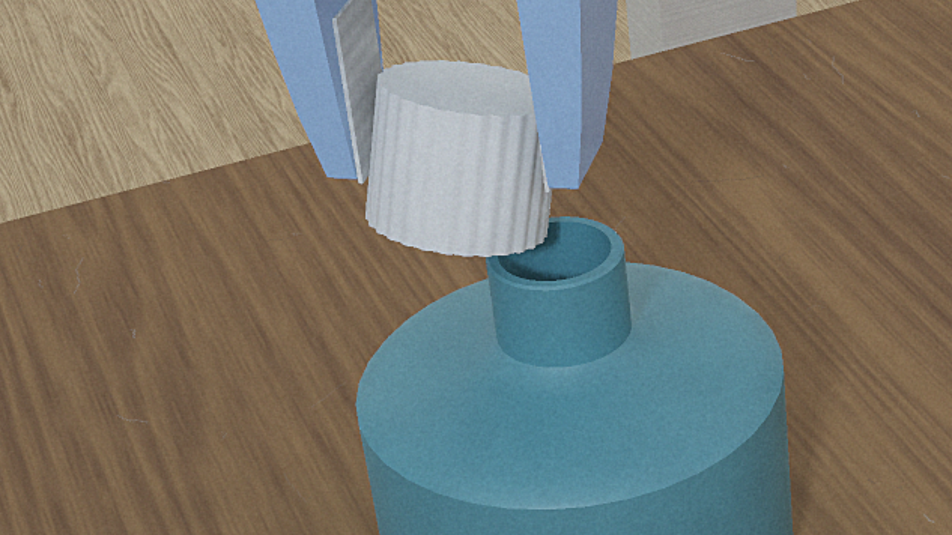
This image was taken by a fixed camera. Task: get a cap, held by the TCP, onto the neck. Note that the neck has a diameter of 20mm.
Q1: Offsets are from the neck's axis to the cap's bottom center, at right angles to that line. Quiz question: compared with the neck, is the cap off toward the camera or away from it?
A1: Away from it

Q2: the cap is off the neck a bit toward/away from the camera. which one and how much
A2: away, 5 mm

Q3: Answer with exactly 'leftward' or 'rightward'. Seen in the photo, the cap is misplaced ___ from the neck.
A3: leftward

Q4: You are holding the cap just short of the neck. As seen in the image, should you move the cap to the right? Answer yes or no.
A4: Yes

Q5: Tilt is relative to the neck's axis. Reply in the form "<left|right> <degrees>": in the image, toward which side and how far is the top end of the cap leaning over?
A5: right 13

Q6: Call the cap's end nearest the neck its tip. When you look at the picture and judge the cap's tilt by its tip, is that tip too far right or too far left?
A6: The tip is too far left.

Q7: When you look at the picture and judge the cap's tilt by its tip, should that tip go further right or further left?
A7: The tip should go further right.

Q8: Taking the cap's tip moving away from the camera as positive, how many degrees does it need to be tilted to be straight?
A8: 10°
